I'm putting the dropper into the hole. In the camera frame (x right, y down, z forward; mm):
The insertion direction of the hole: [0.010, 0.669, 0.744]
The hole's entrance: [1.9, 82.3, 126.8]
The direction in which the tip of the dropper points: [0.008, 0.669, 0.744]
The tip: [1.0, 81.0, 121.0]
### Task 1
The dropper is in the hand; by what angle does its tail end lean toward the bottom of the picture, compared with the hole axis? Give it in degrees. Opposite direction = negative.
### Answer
0
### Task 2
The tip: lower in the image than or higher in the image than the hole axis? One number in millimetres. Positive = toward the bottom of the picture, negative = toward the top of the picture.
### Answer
2.9
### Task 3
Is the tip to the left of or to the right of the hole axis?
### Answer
left
